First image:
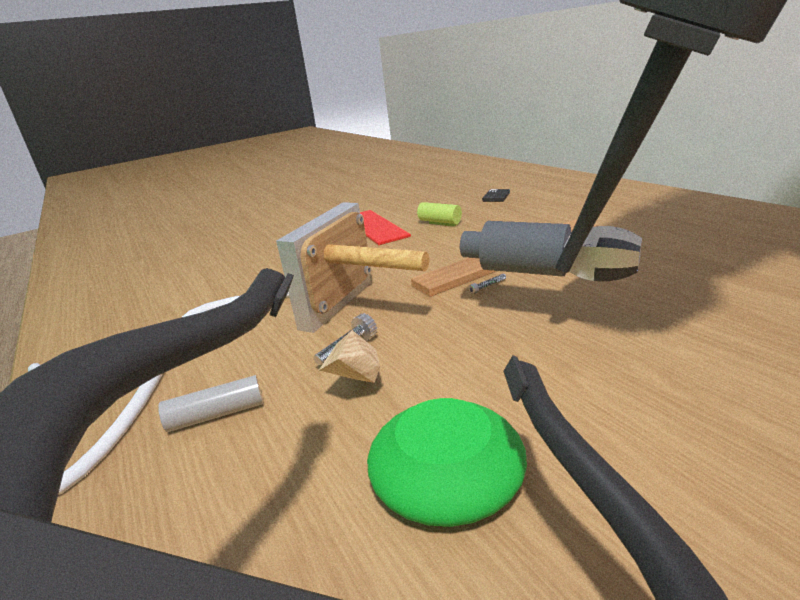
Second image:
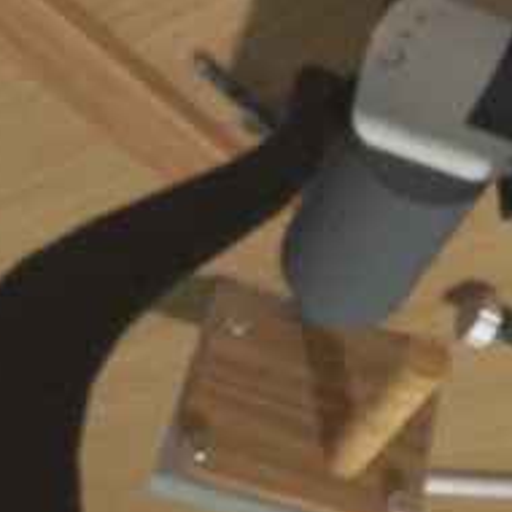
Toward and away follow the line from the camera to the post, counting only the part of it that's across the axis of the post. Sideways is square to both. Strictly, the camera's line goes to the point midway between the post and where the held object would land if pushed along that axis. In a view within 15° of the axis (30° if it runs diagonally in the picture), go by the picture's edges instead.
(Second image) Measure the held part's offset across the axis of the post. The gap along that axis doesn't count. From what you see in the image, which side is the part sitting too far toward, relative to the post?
The left
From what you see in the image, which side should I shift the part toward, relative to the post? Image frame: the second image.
The right
